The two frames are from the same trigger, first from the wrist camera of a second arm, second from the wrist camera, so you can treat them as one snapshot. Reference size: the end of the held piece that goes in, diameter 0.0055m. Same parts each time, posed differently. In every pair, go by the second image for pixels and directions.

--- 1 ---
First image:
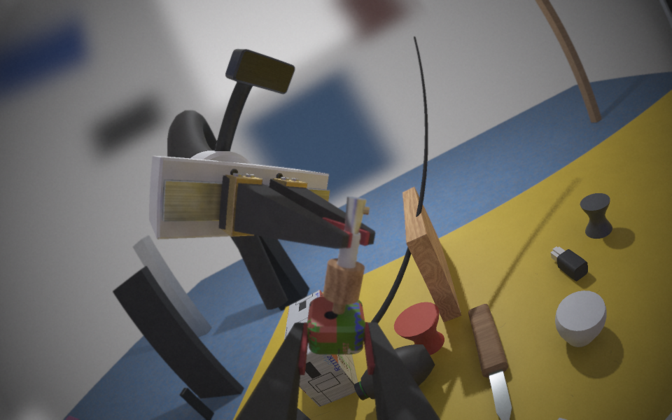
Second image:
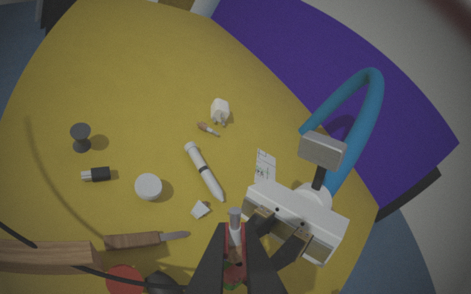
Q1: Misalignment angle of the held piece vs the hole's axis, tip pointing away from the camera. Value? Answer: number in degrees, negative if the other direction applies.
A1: 4
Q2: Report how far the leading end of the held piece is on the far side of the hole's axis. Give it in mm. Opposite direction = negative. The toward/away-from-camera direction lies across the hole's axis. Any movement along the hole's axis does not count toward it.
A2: 0
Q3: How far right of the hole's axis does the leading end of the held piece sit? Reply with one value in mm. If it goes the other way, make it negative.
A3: -4

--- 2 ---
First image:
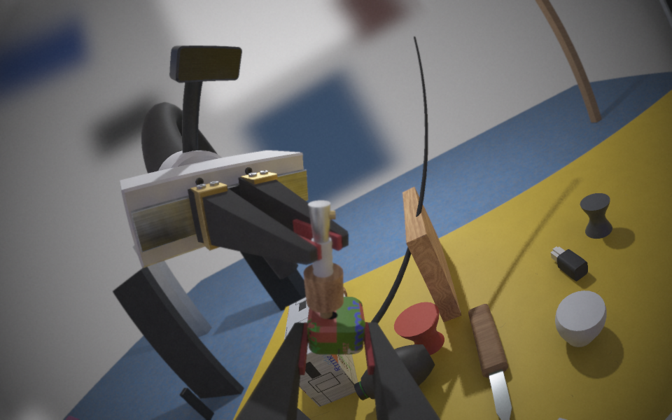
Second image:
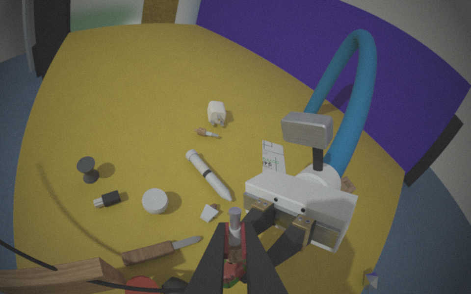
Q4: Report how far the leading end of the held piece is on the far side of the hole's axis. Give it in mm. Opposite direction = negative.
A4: -1
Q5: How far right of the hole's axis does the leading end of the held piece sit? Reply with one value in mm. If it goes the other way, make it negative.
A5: 2

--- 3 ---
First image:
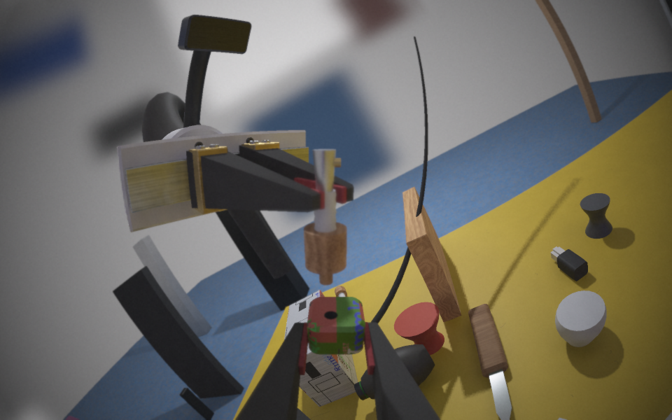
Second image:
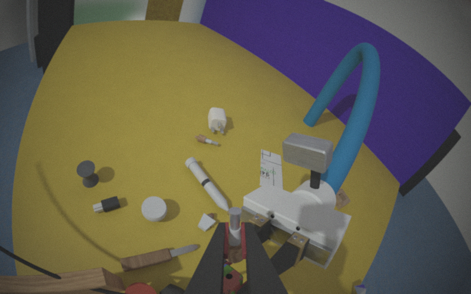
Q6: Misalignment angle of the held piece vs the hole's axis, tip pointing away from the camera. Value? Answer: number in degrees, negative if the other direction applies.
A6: 0
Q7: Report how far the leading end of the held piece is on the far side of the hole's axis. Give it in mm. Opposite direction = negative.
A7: 2
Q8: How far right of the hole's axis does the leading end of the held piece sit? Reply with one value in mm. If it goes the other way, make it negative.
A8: 4

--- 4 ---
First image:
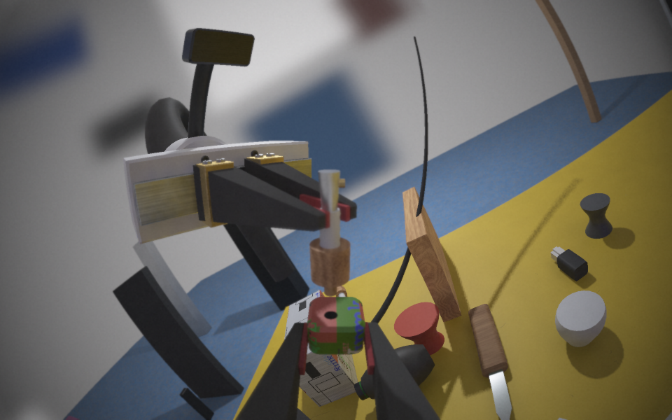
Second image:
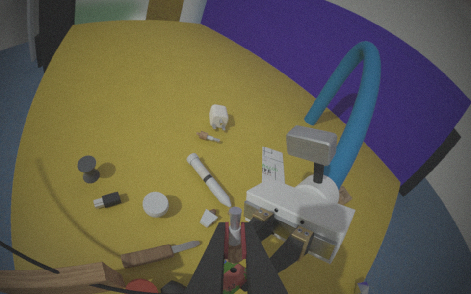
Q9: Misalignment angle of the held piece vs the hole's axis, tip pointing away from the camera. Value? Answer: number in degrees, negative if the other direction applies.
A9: 0
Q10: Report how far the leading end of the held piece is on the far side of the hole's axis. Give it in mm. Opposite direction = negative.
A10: 0
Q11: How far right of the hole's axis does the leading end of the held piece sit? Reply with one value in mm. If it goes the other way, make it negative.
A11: 0

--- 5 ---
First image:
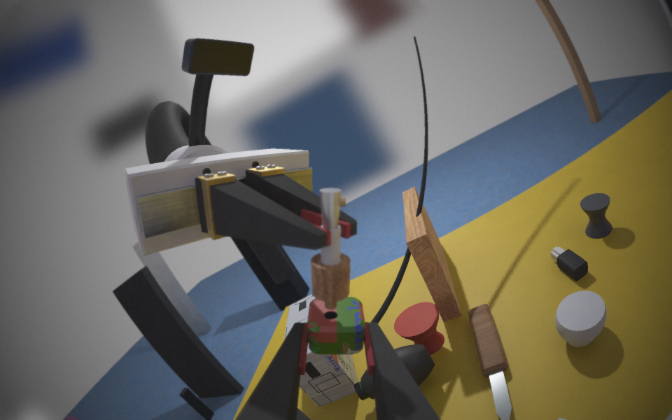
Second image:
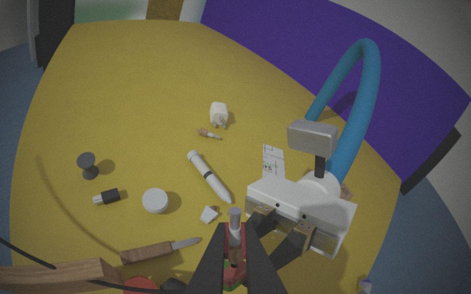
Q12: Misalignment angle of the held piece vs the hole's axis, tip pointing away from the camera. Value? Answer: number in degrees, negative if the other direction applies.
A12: 0
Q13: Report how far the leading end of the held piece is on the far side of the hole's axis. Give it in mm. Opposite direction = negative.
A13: 0
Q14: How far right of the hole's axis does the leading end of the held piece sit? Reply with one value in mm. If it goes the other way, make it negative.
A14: 0
